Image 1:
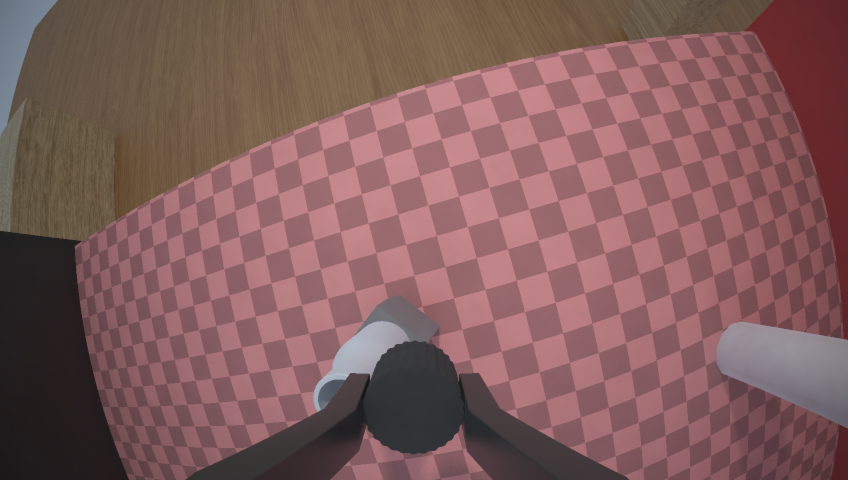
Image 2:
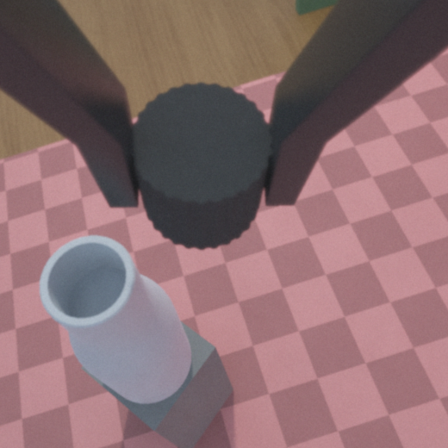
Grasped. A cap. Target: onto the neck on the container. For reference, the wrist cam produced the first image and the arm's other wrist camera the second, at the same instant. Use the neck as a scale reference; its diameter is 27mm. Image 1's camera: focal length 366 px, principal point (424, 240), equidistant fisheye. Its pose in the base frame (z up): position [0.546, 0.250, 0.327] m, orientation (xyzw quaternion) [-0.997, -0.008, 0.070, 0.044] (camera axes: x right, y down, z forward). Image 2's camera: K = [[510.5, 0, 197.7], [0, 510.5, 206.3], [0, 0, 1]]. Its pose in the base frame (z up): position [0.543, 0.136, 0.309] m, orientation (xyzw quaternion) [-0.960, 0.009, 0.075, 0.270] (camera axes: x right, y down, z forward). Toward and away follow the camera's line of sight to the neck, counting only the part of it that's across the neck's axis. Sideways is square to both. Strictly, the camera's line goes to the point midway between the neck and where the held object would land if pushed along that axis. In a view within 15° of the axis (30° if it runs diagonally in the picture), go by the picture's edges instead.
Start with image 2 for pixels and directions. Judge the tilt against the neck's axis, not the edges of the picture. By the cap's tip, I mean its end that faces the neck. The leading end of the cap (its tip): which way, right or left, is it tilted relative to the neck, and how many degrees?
Left, 3°
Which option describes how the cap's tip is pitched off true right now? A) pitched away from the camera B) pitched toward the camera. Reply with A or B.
A
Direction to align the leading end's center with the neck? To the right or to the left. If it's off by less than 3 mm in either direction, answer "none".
left
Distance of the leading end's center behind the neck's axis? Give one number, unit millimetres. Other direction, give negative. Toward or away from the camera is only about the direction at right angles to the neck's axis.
2.7
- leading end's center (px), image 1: (415, 379)
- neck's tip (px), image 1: (342, 402)
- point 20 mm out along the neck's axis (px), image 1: (327, 422)
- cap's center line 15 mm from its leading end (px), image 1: (414, 396)
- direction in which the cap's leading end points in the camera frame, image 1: [0.00, -0.01, 1.00]
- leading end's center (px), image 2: (201, 195)
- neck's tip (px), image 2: (86, 279)
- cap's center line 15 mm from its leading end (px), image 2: (201, 166)
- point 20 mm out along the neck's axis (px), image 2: (63, 249)
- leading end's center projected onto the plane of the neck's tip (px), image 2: (205, 218)
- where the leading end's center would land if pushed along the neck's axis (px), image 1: (418, 369)
